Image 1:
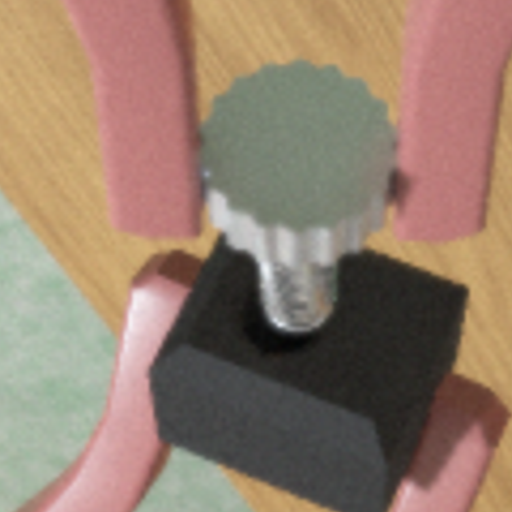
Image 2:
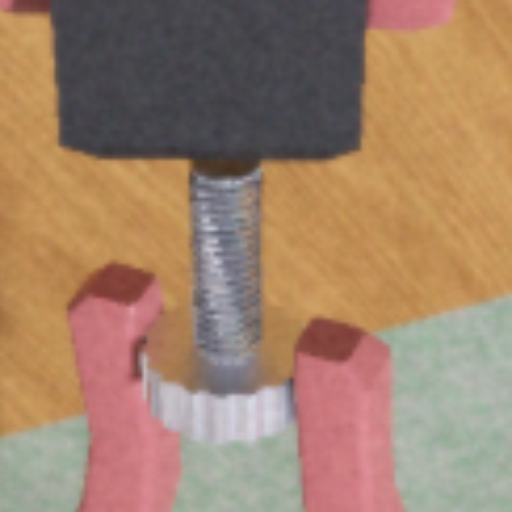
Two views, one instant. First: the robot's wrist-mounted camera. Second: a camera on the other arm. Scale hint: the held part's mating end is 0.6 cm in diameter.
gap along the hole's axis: 3.5 mm
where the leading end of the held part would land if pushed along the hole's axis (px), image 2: [225, 121]
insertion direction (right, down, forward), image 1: [-0.03, 0.38, 0.93]
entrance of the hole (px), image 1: [280, 313]
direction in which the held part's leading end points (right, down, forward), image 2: [0.00, -0.81, -0.59]
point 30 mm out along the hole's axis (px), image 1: [277, 102]
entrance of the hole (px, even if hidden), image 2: [246, 121]
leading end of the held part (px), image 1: [297, 300]

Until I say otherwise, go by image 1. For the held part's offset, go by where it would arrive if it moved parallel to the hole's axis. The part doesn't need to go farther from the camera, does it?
Yes, it does.

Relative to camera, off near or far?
Near
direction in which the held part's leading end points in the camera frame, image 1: [-0.03, 0.38, 0.93]
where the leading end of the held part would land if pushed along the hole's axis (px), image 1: [297, 321]
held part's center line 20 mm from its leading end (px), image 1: [298, 164]
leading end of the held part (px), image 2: [225, 161]
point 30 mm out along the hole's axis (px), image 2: [246, 427]

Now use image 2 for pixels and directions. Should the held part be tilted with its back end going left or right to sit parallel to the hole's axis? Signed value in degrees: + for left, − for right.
0
